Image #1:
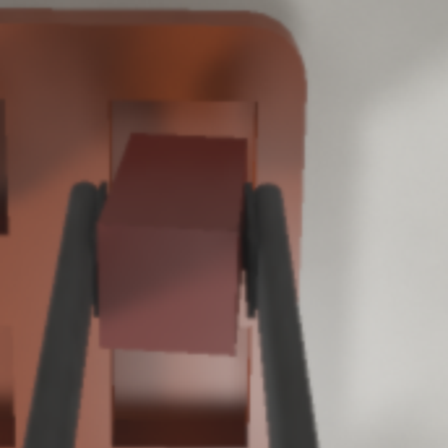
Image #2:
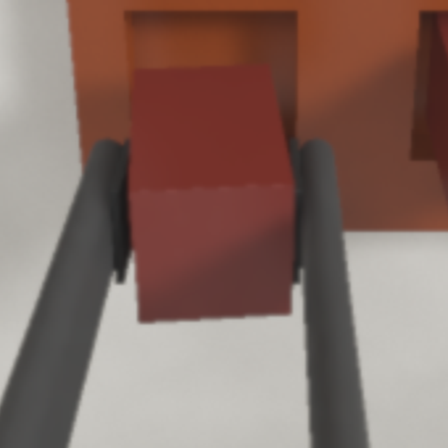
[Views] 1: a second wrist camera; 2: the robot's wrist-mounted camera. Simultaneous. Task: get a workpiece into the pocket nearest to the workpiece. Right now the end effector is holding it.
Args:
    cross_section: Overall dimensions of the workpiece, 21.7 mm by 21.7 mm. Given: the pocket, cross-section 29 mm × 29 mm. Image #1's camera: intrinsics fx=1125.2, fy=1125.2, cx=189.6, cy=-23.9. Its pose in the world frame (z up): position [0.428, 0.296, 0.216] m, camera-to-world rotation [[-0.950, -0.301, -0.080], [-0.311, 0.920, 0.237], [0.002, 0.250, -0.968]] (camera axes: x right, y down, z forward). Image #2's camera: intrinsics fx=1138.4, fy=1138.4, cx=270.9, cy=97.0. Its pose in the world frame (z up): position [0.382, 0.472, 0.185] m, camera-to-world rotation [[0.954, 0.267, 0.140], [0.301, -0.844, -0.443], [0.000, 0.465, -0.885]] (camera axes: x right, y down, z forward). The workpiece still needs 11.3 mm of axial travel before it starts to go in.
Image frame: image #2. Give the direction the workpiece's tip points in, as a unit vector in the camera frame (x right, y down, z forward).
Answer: [-0.09, -0.46, 0.88]

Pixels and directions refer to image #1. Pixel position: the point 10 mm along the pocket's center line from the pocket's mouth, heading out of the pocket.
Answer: [182, 192]

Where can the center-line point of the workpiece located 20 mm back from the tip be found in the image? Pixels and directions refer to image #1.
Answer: [177, 240]

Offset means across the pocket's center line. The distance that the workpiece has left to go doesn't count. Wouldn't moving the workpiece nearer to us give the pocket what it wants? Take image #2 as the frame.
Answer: Yes

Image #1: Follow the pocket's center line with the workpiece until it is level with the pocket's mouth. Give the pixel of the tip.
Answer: [188, 164]

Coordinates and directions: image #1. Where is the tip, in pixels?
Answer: [188, 189]

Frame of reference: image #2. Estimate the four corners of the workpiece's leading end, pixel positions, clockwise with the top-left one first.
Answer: [133, 69], [269, 63], [269, 179], [140, 185]

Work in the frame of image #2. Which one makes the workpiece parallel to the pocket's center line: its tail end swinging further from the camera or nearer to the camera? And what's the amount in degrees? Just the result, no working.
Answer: 1° further

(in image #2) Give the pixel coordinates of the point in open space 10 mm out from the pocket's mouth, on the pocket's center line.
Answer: [210, 115]

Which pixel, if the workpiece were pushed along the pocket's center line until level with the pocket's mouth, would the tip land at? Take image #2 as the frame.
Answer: [206, 94]

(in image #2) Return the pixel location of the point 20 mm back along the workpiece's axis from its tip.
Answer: [208, 190]

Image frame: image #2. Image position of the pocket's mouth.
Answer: [213, 87]

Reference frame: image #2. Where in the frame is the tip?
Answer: [203, 125]

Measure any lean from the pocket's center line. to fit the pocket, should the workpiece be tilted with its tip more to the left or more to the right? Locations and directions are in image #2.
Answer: right

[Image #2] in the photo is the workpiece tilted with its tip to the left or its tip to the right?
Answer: left

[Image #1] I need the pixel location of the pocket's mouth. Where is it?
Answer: [182, 170]

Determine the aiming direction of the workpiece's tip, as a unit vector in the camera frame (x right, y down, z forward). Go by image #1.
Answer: [0.09, -0.25, 0.96]

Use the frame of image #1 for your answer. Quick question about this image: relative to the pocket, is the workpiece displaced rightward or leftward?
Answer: It's displaced rightward.

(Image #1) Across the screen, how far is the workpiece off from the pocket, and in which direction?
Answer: 1 mm to the right
